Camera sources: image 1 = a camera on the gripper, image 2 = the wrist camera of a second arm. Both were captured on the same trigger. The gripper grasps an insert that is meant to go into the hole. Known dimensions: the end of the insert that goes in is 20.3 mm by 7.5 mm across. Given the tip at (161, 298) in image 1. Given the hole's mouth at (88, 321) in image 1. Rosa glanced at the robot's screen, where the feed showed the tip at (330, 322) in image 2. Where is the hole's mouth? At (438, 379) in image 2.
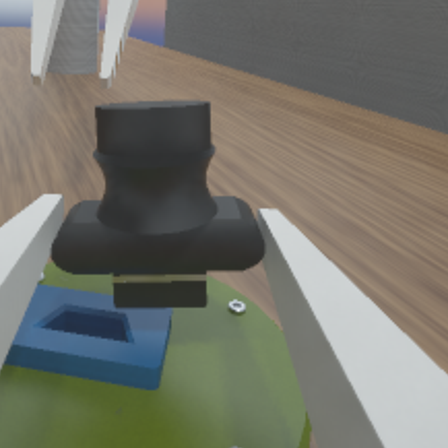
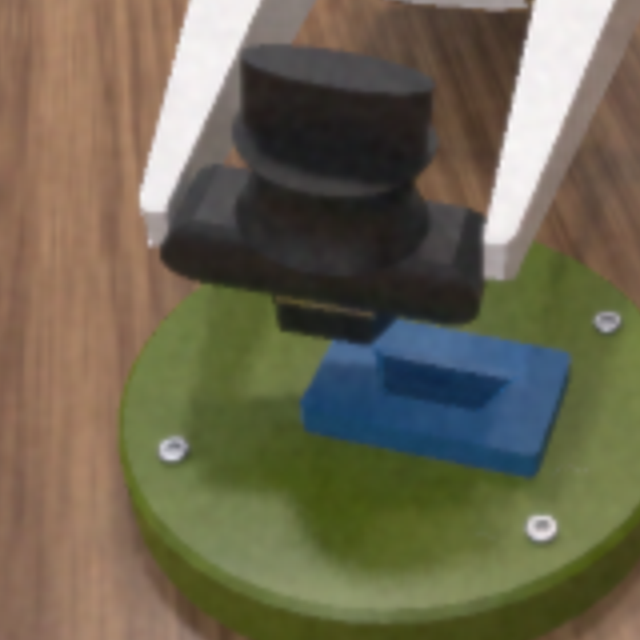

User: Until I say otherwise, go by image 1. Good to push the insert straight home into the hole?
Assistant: No. Tilt the insert's back end 5.8 deg to the right, pivoting on its tip. Turn it 7.3 deg clockwise, as seen from its back end. Shift the insert 16.2 mm to the left and 2.7 mm away from the viewer. Then push it straight in.
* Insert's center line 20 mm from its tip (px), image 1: (157, 213)
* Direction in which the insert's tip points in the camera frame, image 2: [-0.11, 0.70, 0.71]
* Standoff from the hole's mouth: 7.9 mm
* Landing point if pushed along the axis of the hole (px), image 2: (334, 361)
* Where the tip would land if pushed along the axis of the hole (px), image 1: (159, 331)
